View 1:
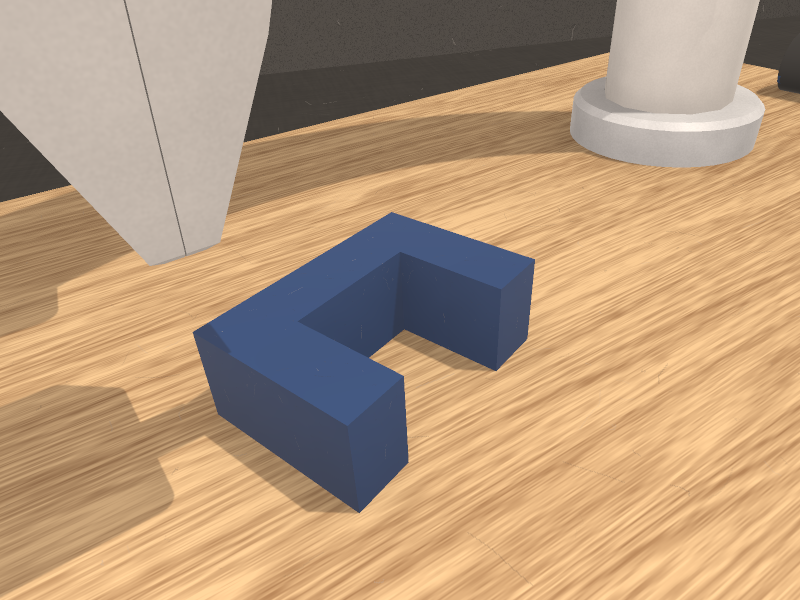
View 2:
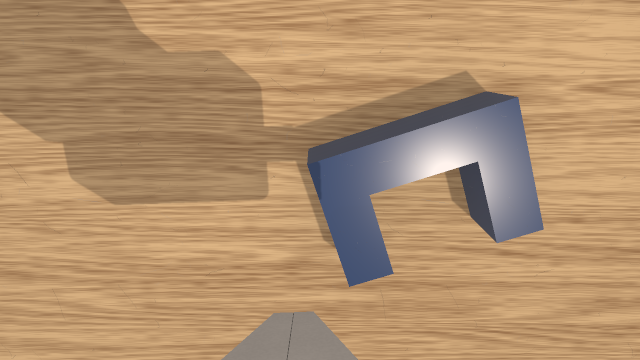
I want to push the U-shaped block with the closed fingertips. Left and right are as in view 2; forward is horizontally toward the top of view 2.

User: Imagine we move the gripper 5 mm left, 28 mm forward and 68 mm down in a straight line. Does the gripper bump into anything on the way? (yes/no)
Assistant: yes
